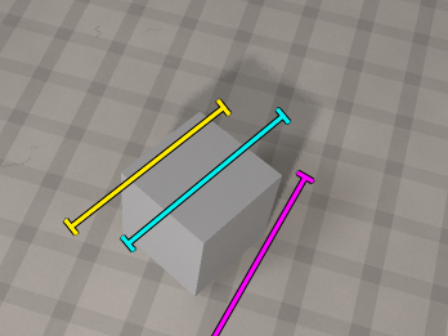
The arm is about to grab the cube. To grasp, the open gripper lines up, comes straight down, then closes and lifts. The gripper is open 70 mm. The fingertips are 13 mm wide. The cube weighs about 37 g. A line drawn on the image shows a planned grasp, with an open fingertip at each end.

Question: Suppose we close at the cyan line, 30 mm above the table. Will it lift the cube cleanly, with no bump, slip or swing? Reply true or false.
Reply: true
